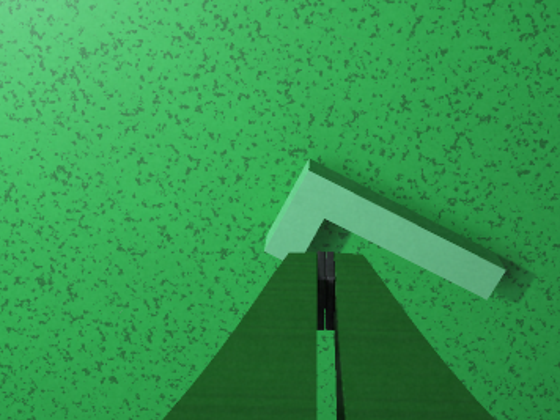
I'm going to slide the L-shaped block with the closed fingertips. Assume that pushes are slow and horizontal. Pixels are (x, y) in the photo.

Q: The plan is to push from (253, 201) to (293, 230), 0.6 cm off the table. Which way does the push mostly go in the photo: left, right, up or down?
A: right

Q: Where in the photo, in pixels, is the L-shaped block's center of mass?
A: (375, 228)

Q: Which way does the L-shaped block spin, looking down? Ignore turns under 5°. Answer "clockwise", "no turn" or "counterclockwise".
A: counterclockwise
